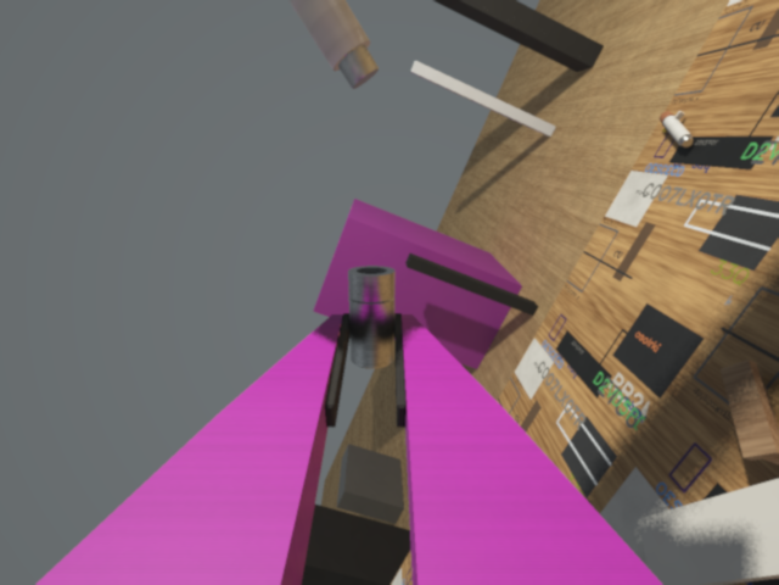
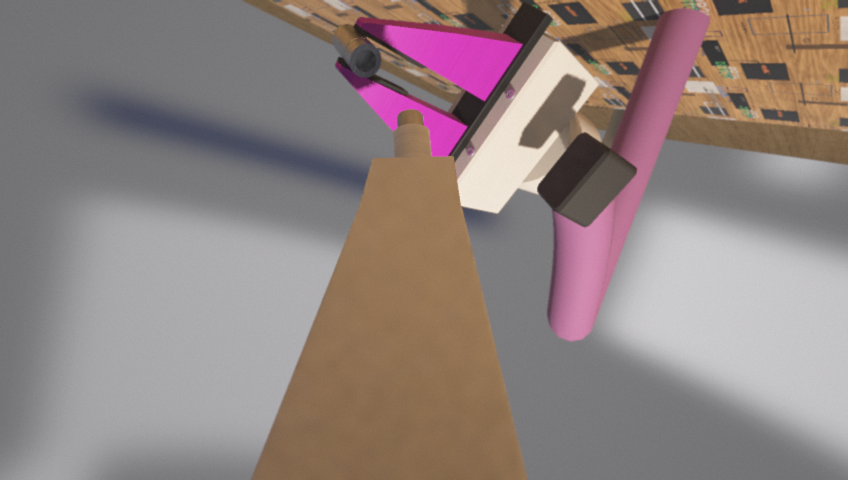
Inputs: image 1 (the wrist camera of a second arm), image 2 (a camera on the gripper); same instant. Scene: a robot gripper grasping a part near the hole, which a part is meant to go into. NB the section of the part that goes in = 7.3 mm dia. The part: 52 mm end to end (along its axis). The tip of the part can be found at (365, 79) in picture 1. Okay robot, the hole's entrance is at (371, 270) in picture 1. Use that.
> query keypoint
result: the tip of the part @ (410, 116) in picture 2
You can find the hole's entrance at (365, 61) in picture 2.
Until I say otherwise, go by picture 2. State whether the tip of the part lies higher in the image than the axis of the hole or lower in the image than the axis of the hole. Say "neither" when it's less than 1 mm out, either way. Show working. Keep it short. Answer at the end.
Tip at (410, 116), hole at (365, 61)
Gap along the axis ≈ 43.2 mm
Pushed straight in, it lands at (362, 61)
Its miss has a component of 0.1 px toward the bottom of the picture
Scale that way ≈ 2.92 px/mm
Offset = 0.1 / 2.92 = 0.0 mm
Answer: neither
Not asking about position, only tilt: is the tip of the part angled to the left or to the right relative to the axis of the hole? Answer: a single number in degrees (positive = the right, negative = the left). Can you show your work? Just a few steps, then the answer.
Tip at (410, 116)
10 mm back along its center line: (412, 148)
If it were straight, that would be at (424, 133)
The difference has a component of 10.4 px to the left
At about 3.58 px/mm, that's 10.4 / 3.58 = 2.9 mm
Its back end leans asin(2.9 / 10) = 17° that way, so its tip points to the right
Answer: +17
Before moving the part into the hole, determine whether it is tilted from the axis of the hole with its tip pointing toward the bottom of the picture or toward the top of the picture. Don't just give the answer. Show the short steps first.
Tip at (410, 116)
10 mm back along its center line: (412, 148)
If it were straight, that would be at (424, 133)
The difference has a component of 15.9 px toward the bottom of the picture
At about 3.32 px/mm, that's 15.9 / 3.32 = 4.8 mm
Its back end leans asin(4.8 / 10) = 29° that way, so its tip points toward the top of the picture
Answer: up
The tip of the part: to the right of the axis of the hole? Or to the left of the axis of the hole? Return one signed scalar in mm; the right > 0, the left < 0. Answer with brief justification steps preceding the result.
Tip at (410, 116), hole at (365, 61)
Gap along the axis ≈ 43.2 mm
Pushed straight in, it lands at (362, 61)
Its miss has a component of 3.8 px to the left
Scale that way ≈ 2.78 px/mm
Offset = 3.8 / 2.78 = 1.4 mm
Answer: -1.4
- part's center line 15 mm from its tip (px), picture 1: (325, 13)
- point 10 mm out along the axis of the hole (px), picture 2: (375, 71)
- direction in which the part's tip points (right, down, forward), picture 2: [-0.07, -0.95, 0.31]
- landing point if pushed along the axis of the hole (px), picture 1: (368, 269)
